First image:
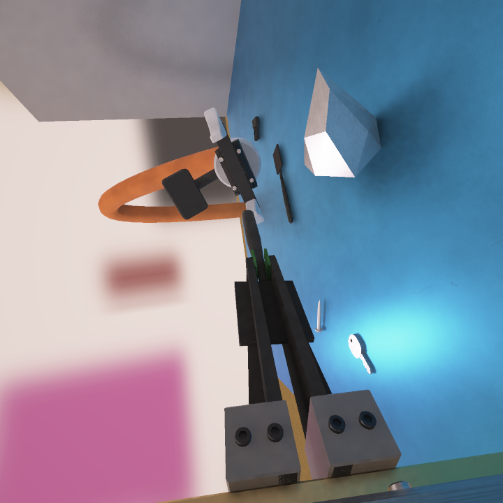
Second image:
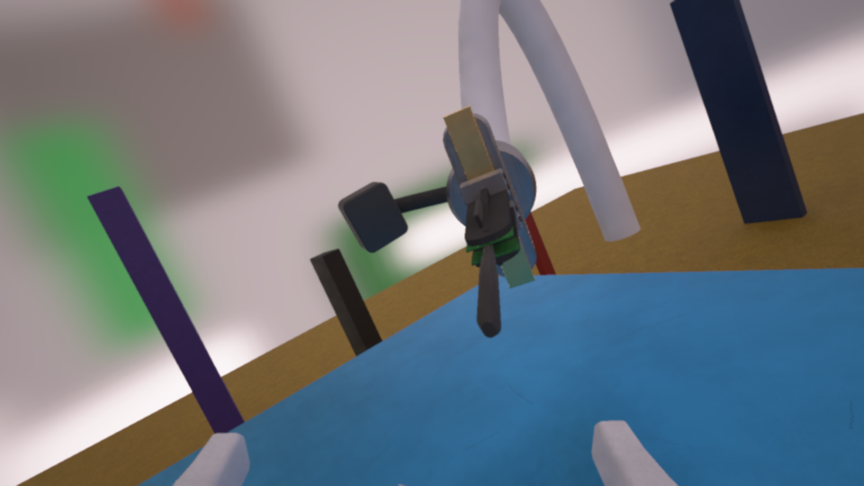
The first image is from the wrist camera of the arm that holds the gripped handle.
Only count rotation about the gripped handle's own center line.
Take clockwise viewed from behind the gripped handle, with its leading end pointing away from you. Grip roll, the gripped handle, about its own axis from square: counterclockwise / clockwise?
Clockwise
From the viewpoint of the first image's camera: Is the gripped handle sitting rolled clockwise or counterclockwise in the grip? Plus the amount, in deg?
5° clockwise
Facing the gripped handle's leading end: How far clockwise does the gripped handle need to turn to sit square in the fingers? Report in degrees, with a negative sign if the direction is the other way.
5
